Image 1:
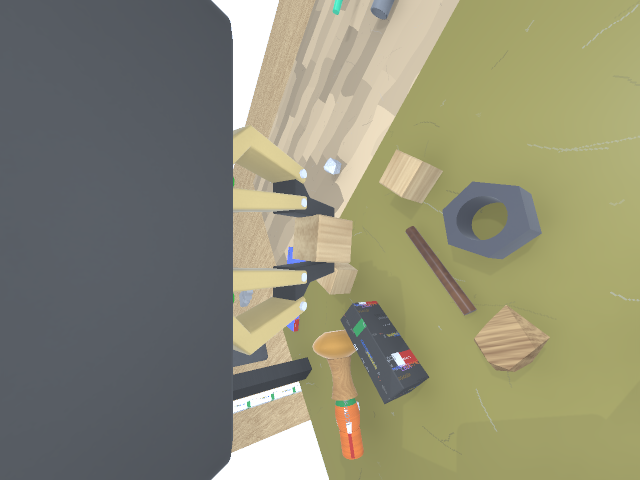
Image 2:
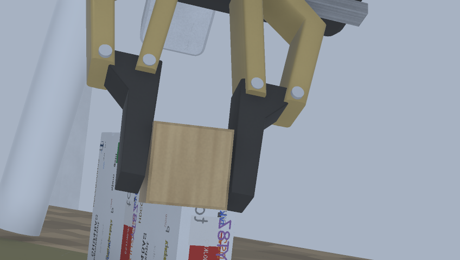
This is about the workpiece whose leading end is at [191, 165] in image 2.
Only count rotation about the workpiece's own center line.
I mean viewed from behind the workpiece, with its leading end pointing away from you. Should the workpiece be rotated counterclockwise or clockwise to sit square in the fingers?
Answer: counterclockwise
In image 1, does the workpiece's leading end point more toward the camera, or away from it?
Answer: away
